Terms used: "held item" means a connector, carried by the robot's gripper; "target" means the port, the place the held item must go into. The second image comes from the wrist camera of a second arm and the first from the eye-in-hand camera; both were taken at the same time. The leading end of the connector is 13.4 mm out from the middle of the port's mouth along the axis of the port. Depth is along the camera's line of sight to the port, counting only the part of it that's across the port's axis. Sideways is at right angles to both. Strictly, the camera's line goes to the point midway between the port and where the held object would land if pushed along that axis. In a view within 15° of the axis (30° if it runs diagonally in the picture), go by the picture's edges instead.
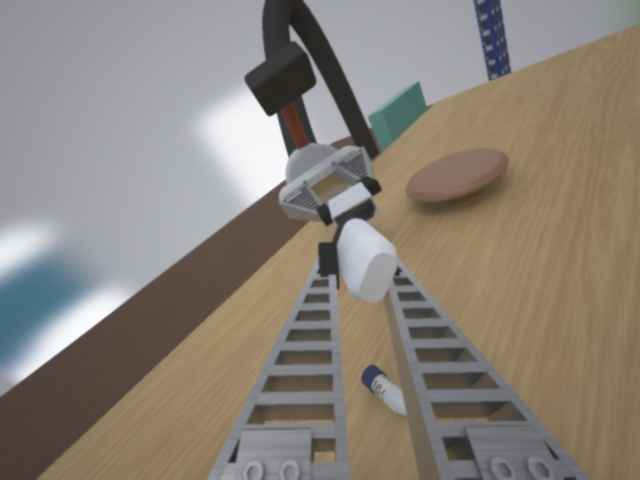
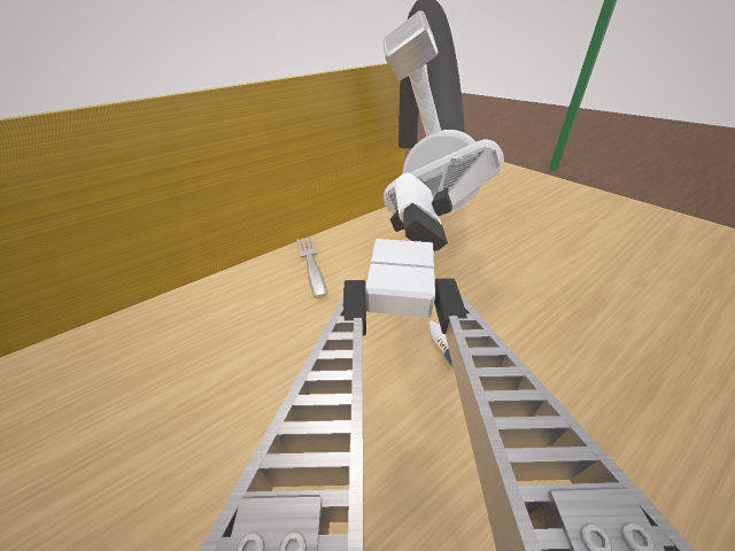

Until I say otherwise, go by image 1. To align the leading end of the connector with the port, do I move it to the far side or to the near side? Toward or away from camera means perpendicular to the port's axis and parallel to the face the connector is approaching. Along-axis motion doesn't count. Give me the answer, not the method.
Near side
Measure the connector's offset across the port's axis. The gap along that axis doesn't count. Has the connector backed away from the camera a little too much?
Yes
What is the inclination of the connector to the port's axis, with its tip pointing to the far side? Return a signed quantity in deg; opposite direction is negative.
5
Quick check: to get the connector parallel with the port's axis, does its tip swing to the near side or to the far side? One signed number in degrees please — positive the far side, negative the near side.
-5
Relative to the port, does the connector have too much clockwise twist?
No.
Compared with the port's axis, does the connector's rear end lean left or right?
Right
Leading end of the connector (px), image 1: [344, 234]
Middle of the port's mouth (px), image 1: [356, 216]
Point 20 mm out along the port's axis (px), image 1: [363, 229]
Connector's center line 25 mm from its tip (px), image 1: [356, 249]
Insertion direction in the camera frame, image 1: [-0.04, -0.43, 0.90]
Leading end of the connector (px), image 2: [424, 238]
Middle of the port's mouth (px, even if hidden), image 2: [402, 252]
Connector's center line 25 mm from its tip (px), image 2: [418, 211]
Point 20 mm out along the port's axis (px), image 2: [404, 230]
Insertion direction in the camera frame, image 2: [-0.14, 0.66, -0.74]
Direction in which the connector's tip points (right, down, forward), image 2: [0.01, 0.71, -0.71]
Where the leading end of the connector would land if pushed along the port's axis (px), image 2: [424, 254]
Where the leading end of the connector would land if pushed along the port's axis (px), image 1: [341, 225]
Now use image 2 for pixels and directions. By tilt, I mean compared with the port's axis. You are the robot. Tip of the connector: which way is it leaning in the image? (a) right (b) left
a
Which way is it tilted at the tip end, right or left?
right
